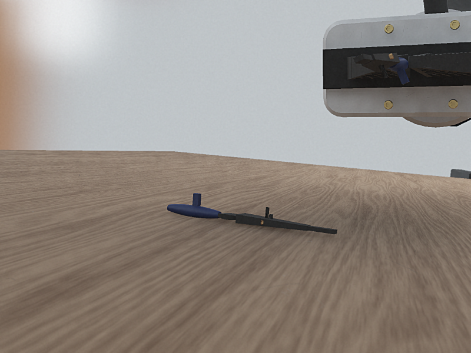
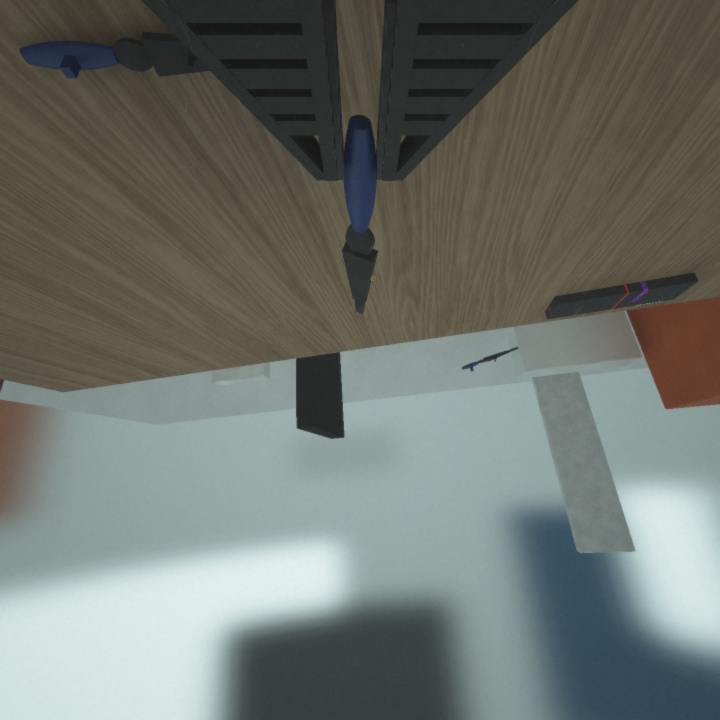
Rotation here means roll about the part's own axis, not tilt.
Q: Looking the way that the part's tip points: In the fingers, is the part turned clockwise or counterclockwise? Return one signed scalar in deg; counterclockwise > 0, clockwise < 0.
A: -23
